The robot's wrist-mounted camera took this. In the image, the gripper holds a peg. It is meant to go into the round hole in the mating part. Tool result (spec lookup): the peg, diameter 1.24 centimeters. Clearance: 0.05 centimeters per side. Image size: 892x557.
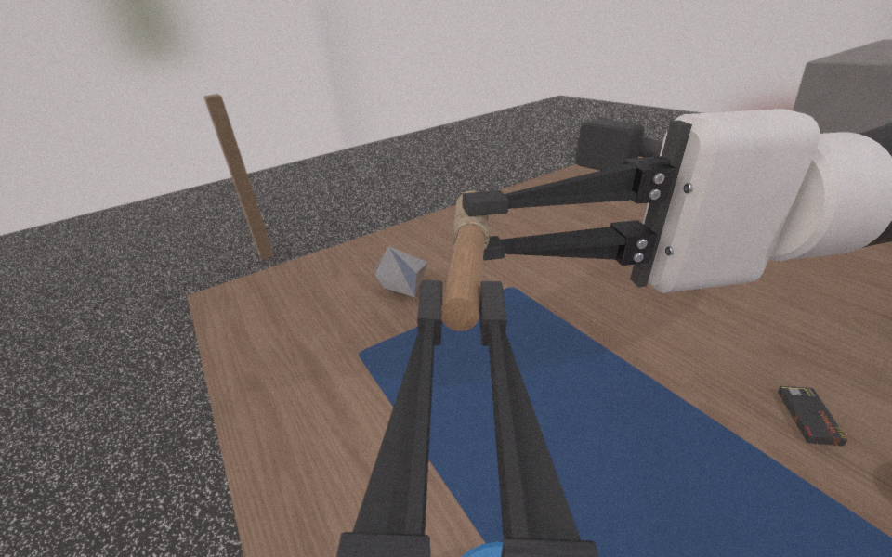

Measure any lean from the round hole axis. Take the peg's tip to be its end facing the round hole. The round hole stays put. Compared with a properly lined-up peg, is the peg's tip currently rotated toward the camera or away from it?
The tip is rotated 5° away from the camera.
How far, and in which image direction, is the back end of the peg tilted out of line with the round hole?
2° to the left
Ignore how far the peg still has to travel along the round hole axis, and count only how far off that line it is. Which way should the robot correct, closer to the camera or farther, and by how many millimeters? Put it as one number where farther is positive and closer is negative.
+2 mm
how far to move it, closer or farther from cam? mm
farther, 2 mm
